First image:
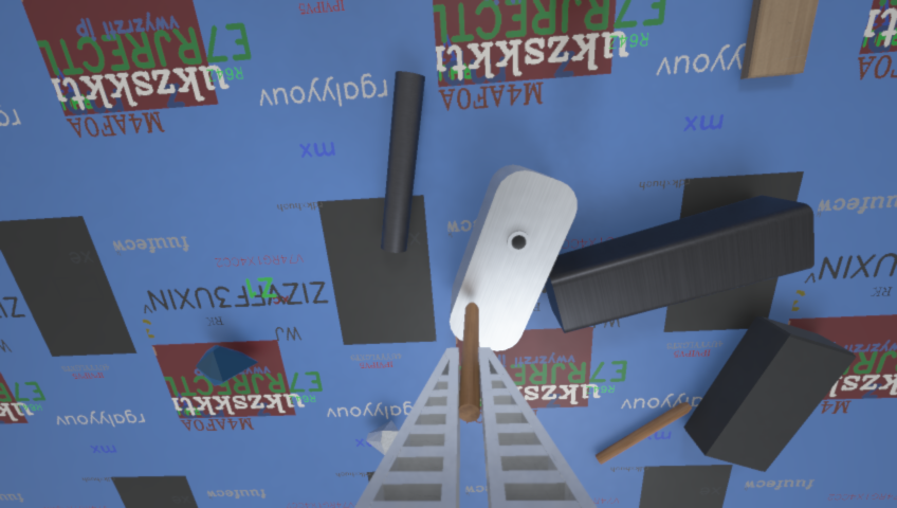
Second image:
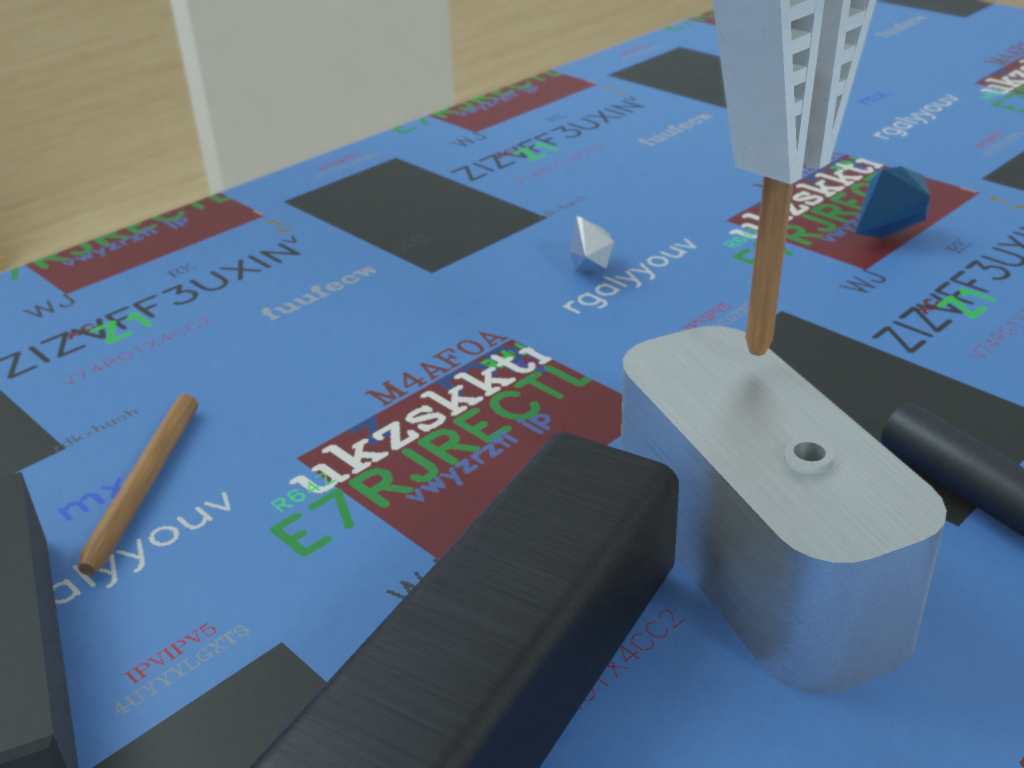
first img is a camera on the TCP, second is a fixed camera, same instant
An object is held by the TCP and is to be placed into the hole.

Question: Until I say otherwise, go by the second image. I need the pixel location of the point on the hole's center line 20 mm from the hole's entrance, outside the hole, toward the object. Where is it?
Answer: (822, 359)
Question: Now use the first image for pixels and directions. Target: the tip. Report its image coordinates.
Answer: (472, 305)
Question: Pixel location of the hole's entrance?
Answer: (518, 242)
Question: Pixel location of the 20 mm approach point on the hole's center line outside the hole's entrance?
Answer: (527, 258)
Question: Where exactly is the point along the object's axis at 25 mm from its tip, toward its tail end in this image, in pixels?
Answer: (471, 338)
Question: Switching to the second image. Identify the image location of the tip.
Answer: (757, 351)
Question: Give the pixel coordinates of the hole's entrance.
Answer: (809, 451)
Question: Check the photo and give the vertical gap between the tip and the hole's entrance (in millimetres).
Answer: 1.9 mm
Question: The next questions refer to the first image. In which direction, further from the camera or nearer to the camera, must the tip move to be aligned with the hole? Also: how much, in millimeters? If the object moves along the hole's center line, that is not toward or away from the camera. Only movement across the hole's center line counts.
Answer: Nearer, 20.8 mm
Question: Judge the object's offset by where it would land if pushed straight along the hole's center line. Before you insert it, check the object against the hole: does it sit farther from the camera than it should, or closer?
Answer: Farther
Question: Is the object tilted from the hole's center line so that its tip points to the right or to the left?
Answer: Right
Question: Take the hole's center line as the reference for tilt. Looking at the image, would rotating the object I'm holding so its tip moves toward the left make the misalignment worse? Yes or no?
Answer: No
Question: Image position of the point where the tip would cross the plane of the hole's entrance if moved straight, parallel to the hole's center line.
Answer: (471, 303)
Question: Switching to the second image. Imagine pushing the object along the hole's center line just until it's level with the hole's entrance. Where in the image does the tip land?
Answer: (756, 359)
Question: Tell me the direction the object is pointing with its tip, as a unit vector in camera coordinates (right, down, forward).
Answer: [0.01, 0.84, 0.54]
